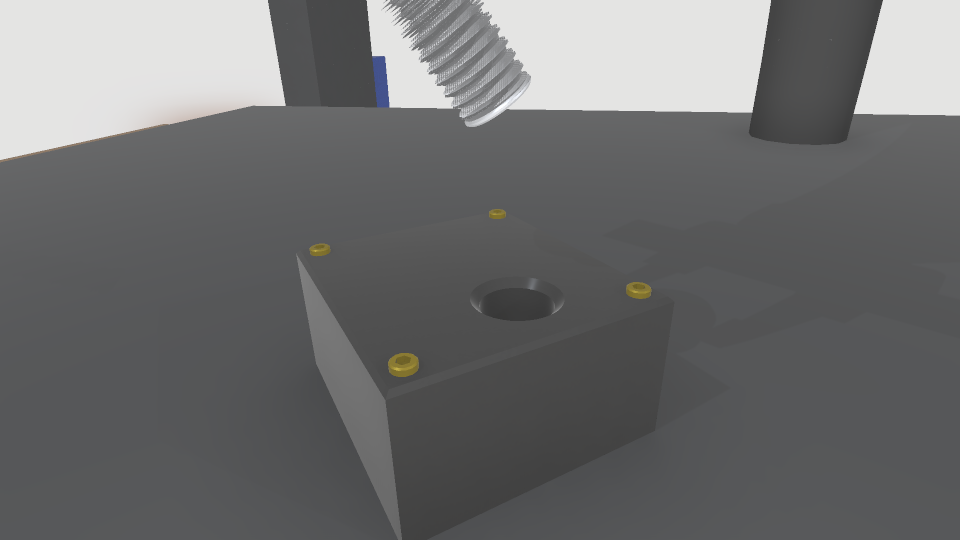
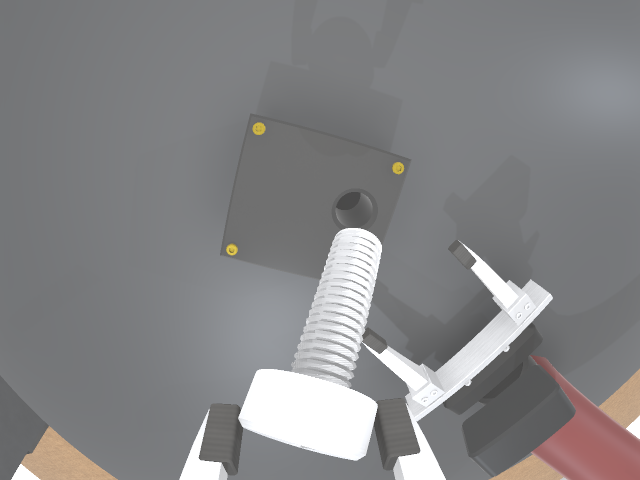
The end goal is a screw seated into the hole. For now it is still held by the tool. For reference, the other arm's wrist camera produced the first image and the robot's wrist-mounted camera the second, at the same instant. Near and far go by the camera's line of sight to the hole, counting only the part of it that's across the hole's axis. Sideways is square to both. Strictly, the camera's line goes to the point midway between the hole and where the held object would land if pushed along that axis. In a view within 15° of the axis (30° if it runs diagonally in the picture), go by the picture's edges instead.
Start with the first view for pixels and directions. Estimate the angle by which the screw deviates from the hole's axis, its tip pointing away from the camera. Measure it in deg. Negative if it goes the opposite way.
+10
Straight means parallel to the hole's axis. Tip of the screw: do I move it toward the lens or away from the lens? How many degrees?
Toward the lens, 10°
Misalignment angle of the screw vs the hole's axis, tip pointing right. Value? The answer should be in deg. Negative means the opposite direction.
+34
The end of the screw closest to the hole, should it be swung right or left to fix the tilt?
It should be swung left.
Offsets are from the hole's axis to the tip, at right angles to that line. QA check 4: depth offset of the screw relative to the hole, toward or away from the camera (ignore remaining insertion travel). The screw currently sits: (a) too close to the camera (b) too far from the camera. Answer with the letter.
b
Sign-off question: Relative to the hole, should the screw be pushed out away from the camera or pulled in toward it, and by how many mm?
In toward the camera, 4.1 mm
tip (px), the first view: (498, 103)
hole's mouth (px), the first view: (516, 297)
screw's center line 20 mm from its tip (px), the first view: (436, 10)
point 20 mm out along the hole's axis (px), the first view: (517, 210)
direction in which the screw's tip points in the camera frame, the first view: [0.58, 0.69, 0.44]
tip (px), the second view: (357, 243)
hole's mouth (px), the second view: (355, 211)
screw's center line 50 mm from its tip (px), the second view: (313, 399)
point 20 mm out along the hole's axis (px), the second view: (363, 225)
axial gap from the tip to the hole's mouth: 40.8 mm
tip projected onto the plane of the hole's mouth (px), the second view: (342, 210)
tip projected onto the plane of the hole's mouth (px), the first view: (499, 288)
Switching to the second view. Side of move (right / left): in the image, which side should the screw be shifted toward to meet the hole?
Right
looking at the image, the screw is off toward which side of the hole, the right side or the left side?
the left side
